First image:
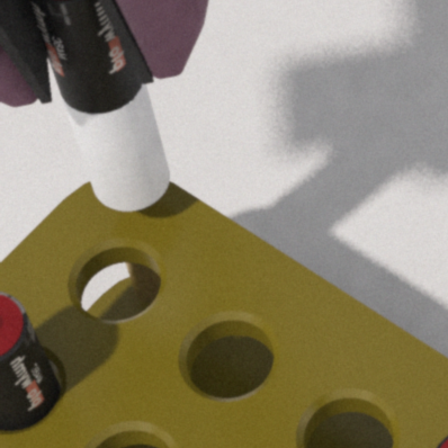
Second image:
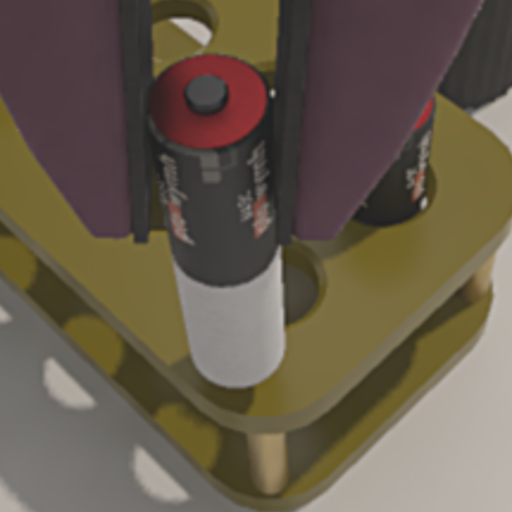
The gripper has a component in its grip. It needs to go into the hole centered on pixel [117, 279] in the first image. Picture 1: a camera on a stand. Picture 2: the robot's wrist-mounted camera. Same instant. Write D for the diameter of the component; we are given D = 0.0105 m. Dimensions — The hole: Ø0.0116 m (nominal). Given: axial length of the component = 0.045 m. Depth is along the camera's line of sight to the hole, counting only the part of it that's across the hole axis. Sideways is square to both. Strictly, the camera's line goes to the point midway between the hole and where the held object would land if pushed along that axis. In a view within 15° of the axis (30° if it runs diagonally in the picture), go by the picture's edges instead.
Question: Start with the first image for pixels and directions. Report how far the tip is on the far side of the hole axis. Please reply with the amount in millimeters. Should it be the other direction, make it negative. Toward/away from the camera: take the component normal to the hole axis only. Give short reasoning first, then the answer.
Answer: The first image: tip at (131, 180), hole at (117, 279)
The second image: tip at (237, 346), hole at (271, 282)
Let g be the gap along the axis, d the offset away from the first image's camera, and s the offset to the right in the first image
s ≈ 6.0 mm
In the first image it looks 12.2 mm out along the axis: 0.53 g + 0.85 d - 0.02 s = 12.2
In the second image it looks -6.9 mm out along the axis: 0.5 g - 0.86 d - 0.14 s = -6.9
Solving: g = 6.2 mm, d = 10.6 mm
Answer: 10.6
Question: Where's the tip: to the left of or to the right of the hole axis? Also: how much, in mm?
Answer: Right, 6.0 mm
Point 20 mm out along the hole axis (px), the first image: (88, 199)
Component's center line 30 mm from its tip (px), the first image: (89, 43)
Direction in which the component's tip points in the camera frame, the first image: [0.01, 0.55, 0.83]
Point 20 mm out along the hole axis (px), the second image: (265, 189)
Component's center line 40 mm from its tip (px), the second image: (210, 130)
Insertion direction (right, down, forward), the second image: [0.10, 0.51, 0.85]
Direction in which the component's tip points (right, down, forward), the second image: [0.10, 0.51, 0.85]
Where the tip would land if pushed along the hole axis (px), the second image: (240, 369)
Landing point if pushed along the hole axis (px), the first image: (139, 204)
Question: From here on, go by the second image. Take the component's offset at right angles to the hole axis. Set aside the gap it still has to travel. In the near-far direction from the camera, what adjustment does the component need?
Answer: Move it farther from the camera.
